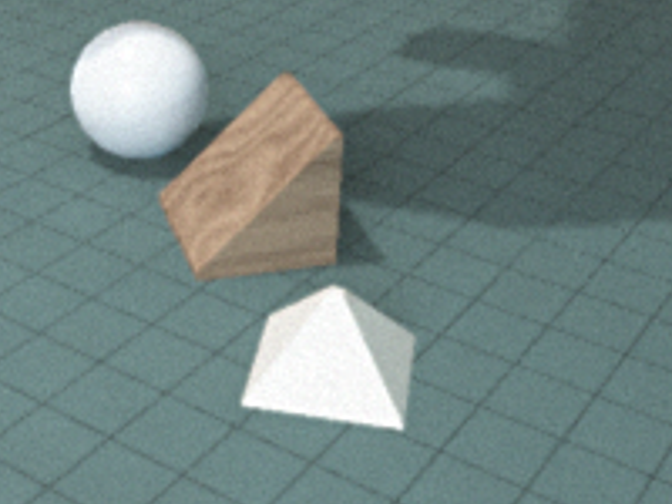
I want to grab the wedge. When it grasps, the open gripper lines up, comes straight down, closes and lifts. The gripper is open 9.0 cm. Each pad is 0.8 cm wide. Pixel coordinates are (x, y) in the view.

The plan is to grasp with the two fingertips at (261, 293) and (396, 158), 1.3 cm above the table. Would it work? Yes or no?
No
